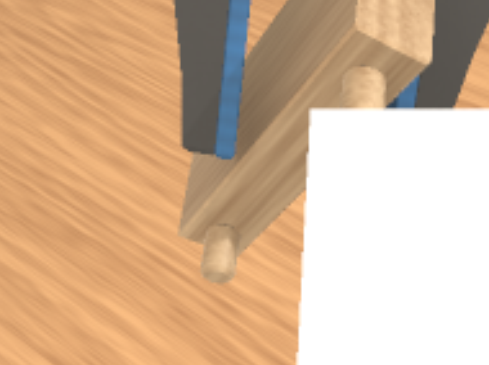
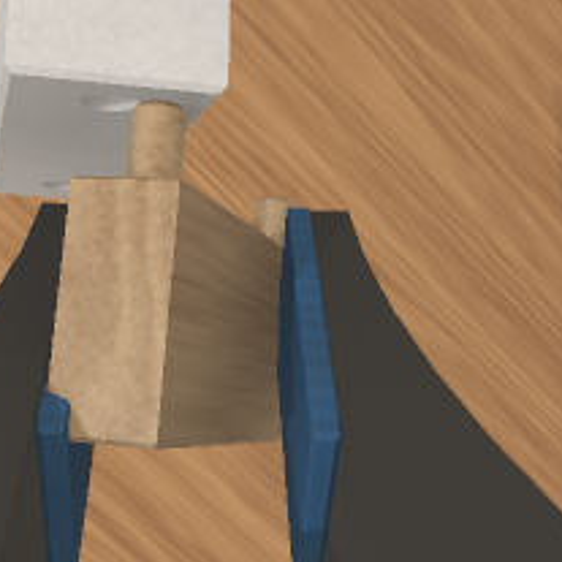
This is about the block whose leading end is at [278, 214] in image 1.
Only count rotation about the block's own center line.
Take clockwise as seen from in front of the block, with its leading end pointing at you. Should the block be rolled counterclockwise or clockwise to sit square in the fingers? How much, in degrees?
Counterclockwise, 20°

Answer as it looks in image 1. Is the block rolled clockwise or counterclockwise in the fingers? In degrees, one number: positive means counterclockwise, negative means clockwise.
-20

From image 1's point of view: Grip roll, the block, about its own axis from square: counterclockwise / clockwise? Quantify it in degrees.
Clockwise, 20°

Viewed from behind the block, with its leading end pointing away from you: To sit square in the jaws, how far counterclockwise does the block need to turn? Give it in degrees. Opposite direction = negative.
-20
